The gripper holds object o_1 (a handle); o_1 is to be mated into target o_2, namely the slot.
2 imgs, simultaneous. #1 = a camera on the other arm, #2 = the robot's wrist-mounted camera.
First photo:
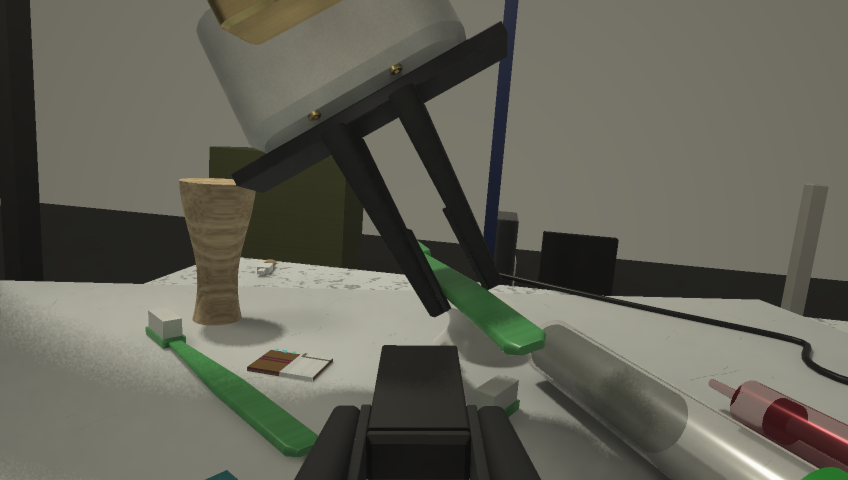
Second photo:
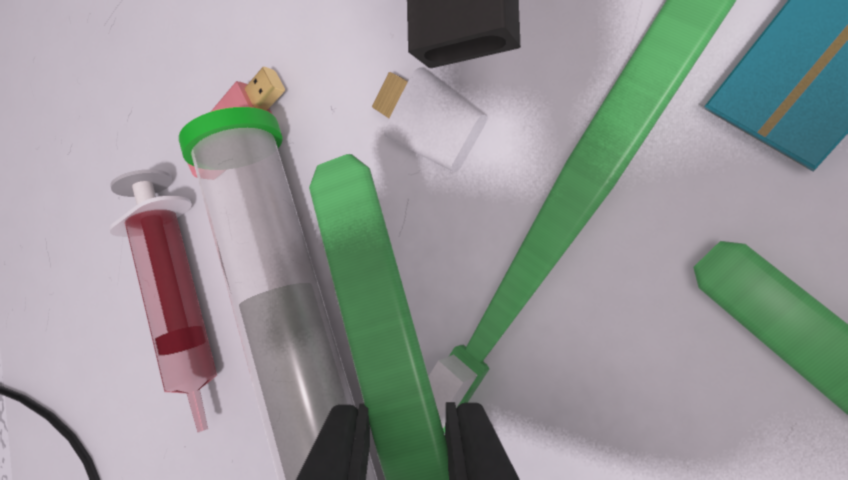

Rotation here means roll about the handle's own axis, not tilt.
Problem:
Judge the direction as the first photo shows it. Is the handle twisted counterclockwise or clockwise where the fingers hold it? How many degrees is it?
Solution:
clockwise, 17 degrees
